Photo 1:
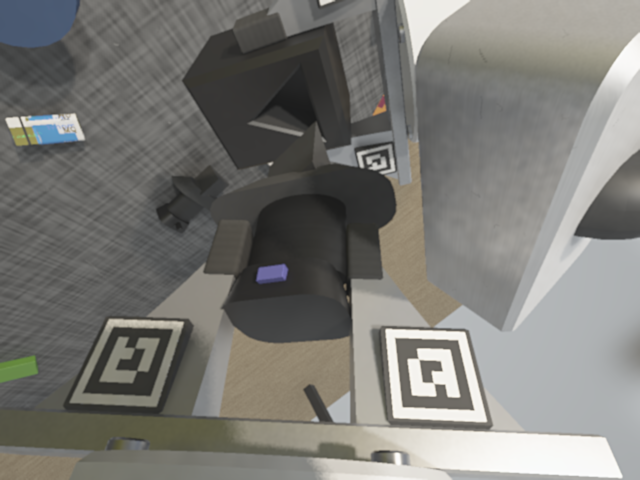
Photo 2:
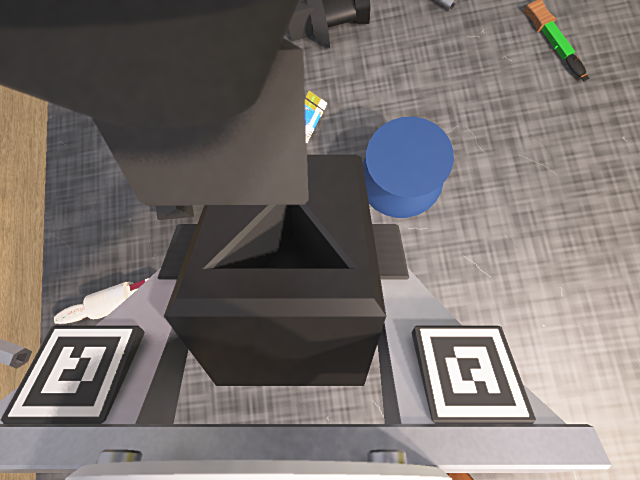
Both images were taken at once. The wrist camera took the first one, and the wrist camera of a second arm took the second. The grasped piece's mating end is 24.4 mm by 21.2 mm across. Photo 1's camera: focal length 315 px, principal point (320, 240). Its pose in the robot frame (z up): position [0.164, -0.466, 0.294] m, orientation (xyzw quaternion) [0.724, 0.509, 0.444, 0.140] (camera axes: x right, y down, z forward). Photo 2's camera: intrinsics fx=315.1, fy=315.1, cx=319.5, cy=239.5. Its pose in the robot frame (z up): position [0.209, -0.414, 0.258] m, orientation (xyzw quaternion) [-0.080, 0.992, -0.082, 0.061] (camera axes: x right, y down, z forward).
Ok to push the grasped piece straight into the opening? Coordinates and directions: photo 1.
No. Move the grasped piece 7.8 mm left and 2.7 mm towards the camera. Then slide it straight in.
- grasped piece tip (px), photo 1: (307, 155)
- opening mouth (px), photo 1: (291, 112)
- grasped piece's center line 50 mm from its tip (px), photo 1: (294, 281)
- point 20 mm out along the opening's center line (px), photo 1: (285, 144)
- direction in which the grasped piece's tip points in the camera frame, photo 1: [0.04, -0.79, 0.61]
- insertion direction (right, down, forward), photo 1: [0.04, -0.79, 0.61]
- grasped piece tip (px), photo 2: (233, 177)
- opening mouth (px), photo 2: (283, 235)
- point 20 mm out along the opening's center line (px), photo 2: (274, 158)
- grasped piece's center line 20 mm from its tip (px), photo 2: (198, 34)
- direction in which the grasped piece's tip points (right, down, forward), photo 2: [0.00, 0.67, 0.74]
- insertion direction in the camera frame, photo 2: [0.00, 0.67, 0.74]
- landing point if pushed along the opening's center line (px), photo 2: (253, 256)
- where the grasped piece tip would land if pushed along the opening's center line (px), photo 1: (311, 122)

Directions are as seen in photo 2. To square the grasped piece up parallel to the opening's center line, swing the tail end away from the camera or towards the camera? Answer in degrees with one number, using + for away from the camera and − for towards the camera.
0
